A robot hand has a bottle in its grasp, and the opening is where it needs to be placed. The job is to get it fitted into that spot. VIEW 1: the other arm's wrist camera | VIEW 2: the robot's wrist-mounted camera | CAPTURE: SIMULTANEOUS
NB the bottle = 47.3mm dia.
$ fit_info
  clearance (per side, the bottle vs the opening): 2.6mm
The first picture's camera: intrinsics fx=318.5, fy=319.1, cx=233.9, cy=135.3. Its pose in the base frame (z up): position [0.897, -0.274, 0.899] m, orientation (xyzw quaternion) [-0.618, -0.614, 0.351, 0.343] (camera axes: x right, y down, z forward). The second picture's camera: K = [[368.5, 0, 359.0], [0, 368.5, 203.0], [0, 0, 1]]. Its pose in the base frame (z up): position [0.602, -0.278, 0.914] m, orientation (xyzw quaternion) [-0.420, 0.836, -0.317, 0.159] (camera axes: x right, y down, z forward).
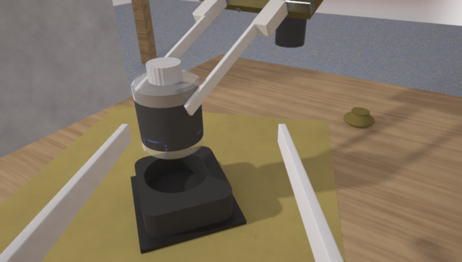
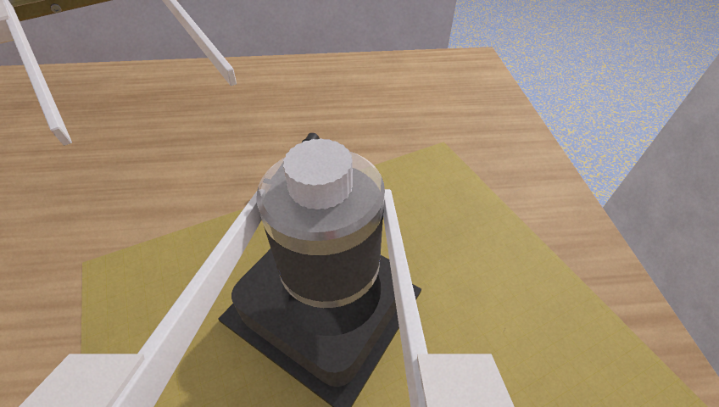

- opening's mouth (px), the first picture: [176, 171]
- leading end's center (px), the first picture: [174, 143]
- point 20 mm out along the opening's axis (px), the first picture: [173, 151]
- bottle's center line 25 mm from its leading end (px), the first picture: [170, 114]
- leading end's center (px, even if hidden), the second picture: [329, 263]
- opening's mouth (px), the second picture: [331, 287]
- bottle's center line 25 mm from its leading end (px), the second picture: [325, 231]
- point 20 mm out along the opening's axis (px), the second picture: [329, 267]
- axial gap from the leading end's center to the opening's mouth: 26.5 mm
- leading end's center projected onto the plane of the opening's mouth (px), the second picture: [332, 290]
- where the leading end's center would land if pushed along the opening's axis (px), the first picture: [177, 170]

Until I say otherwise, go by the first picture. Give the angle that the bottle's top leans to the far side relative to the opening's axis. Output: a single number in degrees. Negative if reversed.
0

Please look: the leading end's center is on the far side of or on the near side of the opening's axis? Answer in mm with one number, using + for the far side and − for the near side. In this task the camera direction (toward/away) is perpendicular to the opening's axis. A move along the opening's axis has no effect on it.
+1.7
